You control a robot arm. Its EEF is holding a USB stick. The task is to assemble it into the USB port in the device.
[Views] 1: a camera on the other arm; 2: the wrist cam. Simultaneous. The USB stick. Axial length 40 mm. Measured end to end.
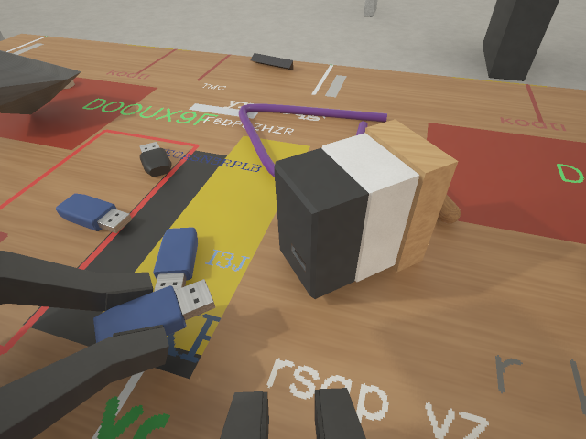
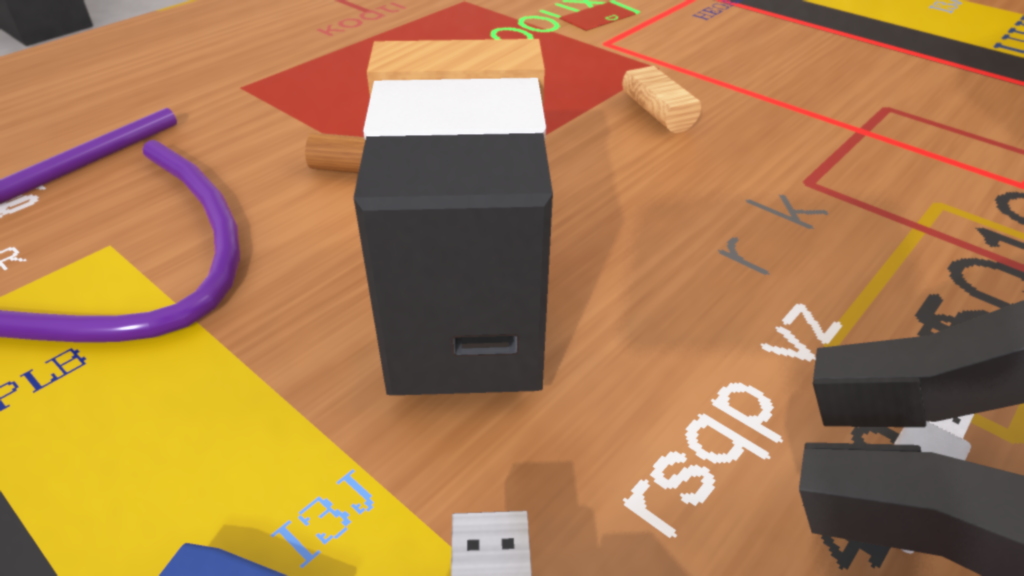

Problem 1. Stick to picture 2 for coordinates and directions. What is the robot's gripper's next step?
It's lined up and straight, so slide it straight in.
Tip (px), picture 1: (210, 293)
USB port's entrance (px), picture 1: (298, 257)
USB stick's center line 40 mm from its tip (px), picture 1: (100, 337)
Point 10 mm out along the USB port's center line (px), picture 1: (276, 266)
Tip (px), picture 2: (489, 518)
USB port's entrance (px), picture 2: (485, 345)
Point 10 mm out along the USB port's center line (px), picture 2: (486, 383)
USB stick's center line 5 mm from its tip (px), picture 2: (490, 547)
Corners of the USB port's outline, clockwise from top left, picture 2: (453, 337), (516, 335), (516, 353), (454, 354)
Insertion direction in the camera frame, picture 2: [-0.04, -0.66, 0.75]
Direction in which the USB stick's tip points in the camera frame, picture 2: [-0.04, -0.67, 0.74]
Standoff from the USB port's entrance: 38.6 mm
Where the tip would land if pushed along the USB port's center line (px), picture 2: (485, 345)
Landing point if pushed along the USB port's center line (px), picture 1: (298, 257)
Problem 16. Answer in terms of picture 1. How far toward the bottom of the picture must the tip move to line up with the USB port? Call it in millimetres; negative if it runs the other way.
0.0
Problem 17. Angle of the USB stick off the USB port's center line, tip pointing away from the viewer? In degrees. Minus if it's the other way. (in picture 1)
-0.2
